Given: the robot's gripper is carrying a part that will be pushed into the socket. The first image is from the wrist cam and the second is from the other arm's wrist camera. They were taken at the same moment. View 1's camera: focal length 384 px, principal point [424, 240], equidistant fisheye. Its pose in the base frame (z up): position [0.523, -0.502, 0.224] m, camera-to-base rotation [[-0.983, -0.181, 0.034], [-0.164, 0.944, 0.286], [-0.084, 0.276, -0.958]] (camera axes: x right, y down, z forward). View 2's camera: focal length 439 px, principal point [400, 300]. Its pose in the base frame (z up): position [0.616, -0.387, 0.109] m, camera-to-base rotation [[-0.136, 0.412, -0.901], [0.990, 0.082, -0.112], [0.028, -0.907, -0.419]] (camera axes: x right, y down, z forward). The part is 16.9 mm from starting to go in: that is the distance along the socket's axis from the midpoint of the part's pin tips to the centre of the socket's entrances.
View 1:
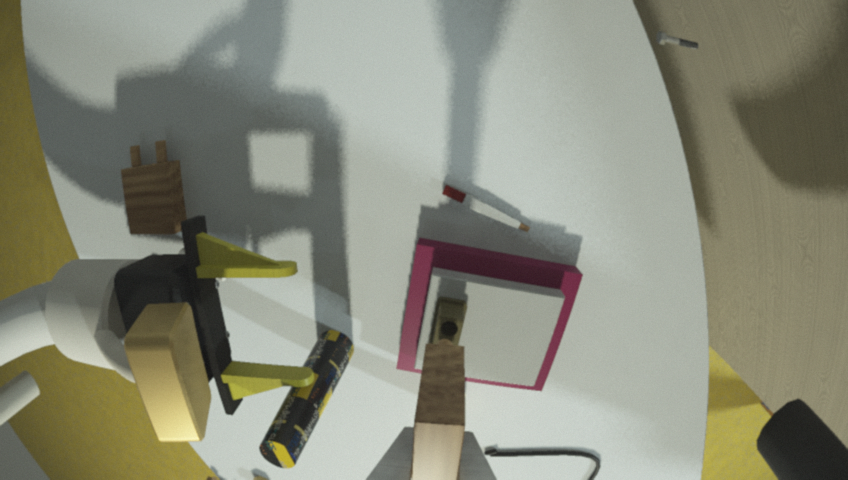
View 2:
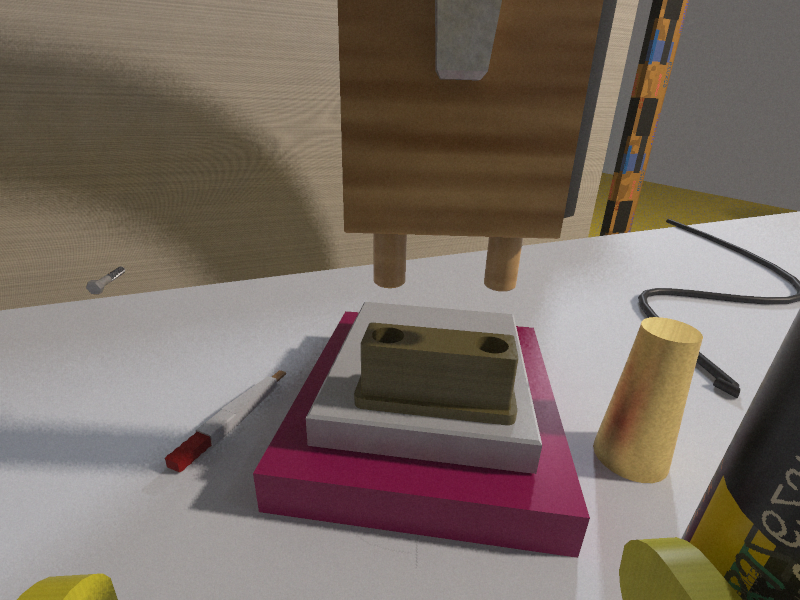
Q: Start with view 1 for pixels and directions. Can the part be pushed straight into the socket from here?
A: Not yet. Turn the part 7° clockwise, as seen from its rear end. Then push it straight in.
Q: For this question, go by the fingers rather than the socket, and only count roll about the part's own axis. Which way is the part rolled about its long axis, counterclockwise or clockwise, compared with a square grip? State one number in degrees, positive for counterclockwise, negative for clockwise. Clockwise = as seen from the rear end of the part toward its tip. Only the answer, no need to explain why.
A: 0
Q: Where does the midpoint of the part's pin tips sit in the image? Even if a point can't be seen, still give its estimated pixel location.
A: [442, 370]
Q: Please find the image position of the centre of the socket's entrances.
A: [444, 351]
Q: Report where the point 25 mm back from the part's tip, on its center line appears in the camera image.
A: [440, 401]
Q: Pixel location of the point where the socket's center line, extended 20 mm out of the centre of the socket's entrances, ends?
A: [442, 373]
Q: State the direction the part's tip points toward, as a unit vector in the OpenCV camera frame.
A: [0.08, -0.27, 0.96]
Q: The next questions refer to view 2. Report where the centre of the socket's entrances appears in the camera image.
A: [439, 339]
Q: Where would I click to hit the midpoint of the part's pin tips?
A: [444, 284]
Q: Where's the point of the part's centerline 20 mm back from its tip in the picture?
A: [449, 209]
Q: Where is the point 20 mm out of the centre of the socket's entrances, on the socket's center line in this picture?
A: [444, 273]
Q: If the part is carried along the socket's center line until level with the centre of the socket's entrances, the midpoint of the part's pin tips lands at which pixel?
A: [440, 339]
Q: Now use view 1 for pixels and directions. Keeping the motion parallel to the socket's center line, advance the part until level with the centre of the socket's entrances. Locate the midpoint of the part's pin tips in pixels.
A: [443, 352]
